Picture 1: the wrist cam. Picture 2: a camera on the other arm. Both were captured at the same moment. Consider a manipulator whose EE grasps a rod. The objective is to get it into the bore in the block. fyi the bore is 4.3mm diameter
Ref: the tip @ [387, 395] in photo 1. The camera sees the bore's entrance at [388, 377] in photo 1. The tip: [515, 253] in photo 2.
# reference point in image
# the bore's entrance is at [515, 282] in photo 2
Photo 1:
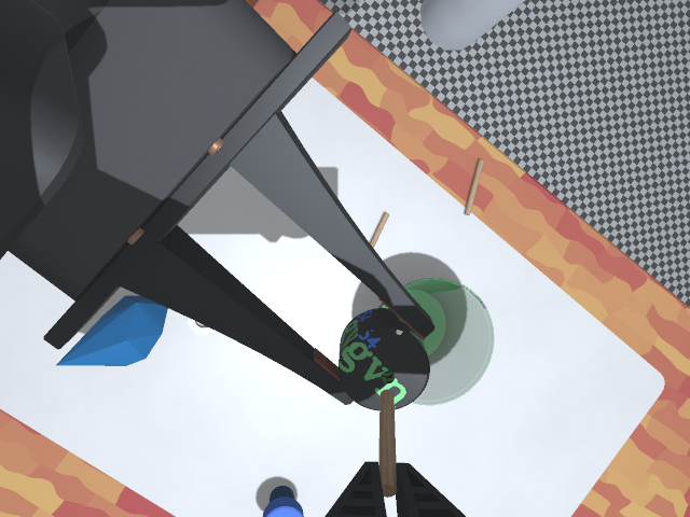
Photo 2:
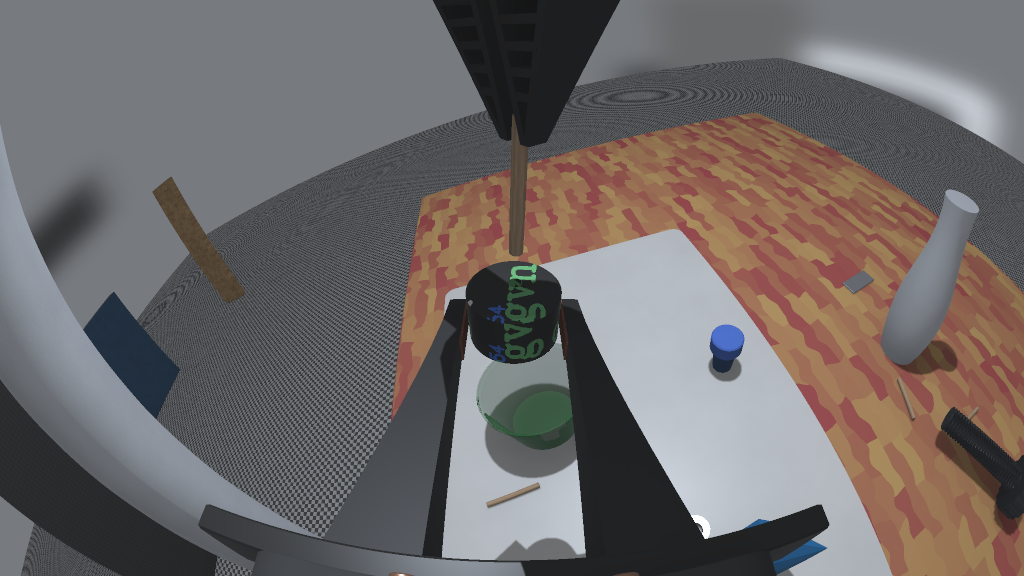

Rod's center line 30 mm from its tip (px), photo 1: [387, 461]
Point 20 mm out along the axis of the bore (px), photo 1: [392, 413]
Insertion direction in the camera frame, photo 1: [0.02, -0.26, 0.97]
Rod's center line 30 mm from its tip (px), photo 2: [519, 152]
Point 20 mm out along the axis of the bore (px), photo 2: [514, 224]
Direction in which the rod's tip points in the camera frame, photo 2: [-0.03, 0.74, 0.67]
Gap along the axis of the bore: 12 mm
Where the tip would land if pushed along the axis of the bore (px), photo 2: [516, 285]
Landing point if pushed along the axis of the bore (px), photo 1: [384, 375]
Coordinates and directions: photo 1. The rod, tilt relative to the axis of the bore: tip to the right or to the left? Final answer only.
Right
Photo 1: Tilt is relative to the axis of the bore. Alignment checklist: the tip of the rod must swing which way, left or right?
left
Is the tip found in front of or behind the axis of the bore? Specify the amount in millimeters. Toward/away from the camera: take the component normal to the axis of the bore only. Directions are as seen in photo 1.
In front, 1 mm
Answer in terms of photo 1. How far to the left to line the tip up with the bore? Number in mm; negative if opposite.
-1
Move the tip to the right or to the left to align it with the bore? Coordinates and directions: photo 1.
Right
